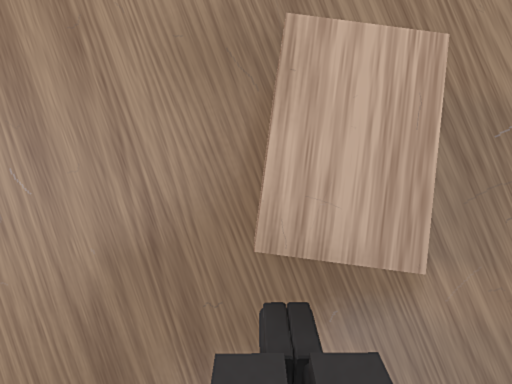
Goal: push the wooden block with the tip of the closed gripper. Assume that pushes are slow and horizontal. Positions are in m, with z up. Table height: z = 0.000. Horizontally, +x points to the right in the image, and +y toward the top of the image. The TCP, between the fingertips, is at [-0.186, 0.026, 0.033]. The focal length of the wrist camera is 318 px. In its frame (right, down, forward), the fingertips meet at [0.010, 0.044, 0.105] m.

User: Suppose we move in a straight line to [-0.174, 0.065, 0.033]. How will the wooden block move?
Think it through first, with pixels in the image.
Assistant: The push goes from [285, 324] to [320, 204].
In the image, it goes mostly up.
The center of mass is at [332, 155]. Projected to the push's height, it's at [337, 152].
The push's line passes through the center of mass.
Pushing up, through the center of mass, slides it with almost no turn.
Answer: It slides along with almost no turn.

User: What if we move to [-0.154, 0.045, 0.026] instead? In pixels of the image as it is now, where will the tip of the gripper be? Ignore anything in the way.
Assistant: [375, 261]

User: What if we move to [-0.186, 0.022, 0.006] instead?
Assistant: [279, 309]

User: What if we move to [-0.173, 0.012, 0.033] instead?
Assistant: [327, 368]
